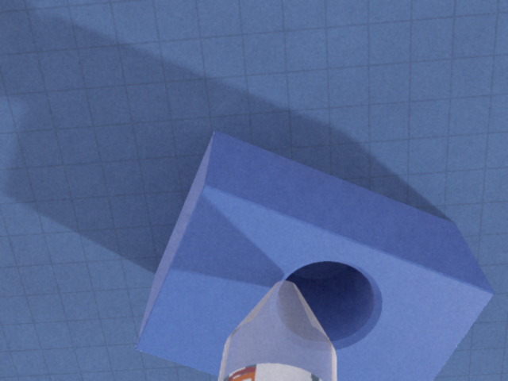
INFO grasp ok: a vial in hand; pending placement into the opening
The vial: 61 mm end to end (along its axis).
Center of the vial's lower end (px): (285, 290)
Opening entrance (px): (325, 306)
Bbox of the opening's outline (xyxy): [276, 264, 375, 346]
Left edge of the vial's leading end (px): (273, 290)
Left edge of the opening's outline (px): (276, 311)
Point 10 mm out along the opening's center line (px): (330, 335)
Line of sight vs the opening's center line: 37°
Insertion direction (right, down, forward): [0.01, -0.44, 0.90]
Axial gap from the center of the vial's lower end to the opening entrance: 2.3 mm
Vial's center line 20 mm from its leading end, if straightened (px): (288, 352)
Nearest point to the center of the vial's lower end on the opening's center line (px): (326, 313)
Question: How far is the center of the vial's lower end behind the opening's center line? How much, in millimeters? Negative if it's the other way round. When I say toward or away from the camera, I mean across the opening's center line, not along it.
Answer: -7.0
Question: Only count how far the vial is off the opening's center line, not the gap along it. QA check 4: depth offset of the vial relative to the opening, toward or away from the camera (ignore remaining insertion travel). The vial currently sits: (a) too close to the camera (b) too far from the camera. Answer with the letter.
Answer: a
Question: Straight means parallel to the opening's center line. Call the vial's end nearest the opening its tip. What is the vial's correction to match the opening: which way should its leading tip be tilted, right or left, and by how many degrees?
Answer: Left, 6 degrees
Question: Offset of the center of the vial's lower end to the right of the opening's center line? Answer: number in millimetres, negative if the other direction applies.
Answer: -8.4
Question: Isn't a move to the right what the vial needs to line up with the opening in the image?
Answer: Yes
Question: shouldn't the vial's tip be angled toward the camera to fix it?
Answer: no
